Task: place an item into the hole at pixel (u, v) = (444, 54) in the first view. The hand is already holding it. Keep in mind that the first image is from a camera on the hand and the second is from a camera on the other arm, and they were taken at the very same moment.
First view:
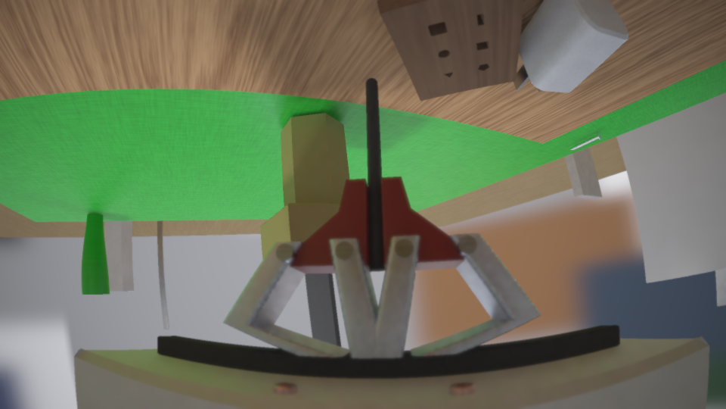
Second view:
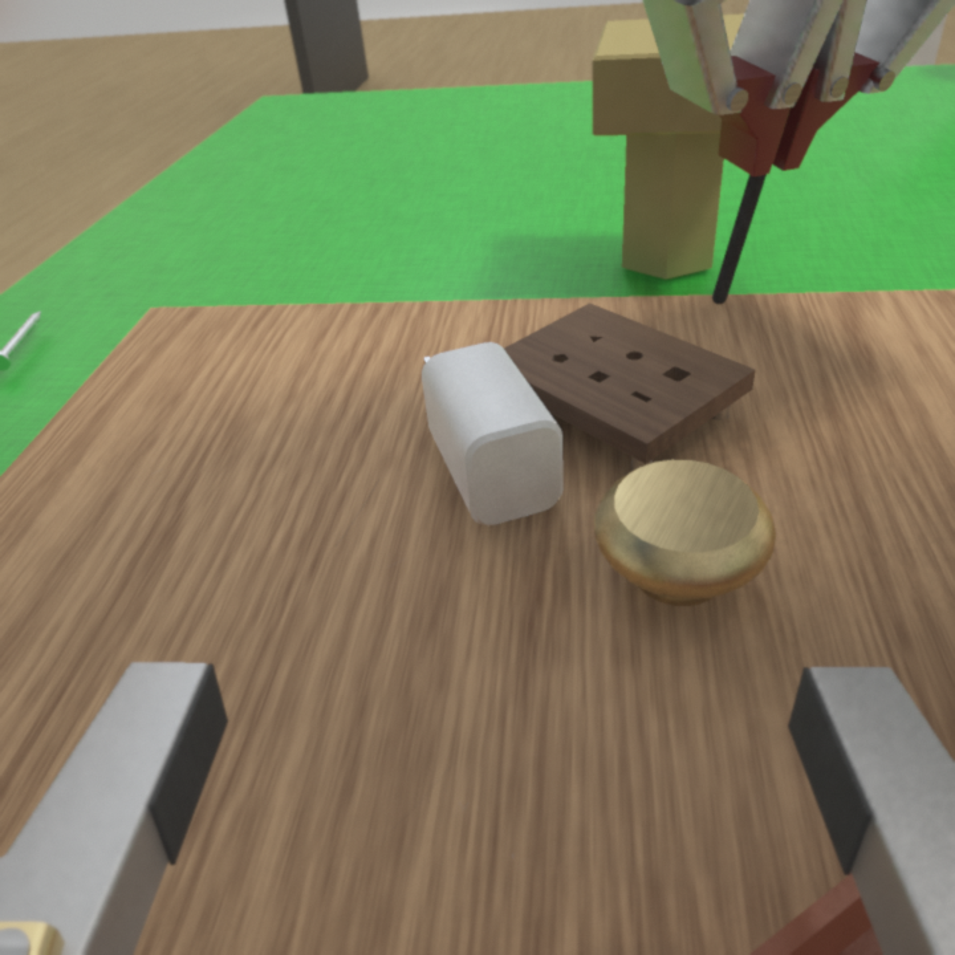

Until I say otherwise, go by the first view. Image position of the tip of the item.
(371, 79)
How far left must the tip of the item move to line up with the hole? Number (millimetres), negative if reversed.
-26.6
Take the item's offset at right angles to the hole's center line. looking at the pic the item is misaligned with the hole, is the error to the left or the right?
to the left
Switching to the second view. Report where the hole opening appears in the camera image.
(634, 355)
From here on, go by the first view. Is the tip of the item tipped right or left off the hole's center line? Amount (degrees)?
right, 4°
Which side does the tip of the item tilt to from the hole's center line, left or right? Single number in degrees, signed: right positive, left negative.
4
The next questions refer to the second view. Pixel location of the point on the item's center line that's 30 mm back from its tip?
(749, 200)
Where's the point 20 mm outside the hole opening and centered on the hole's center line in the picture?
(637, 288)
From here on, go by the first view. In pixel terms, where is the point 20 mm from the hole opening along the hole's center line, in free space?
(457, 101)
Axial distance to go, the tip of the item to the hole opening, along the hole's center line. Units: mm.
7.8 mm
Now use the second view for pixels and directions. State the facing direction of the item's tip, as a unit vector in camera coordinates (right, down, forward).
[-0.06, 0.72, 0.70]
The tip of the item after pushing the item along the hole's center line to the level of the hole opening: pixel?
(714, 328)
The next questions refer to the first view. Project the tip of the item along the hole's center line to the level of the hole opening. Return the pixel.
(368, 61)
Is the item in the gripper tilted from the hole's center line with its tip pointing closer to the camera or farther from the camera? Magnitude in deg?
farther, 9°
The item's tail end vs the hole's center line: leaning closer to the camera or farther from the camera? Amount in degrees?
closer, 9°
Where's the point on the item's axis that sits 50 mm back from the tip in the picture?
(376, 222)
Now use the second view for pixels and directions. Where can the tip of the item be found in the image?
(717, 303)
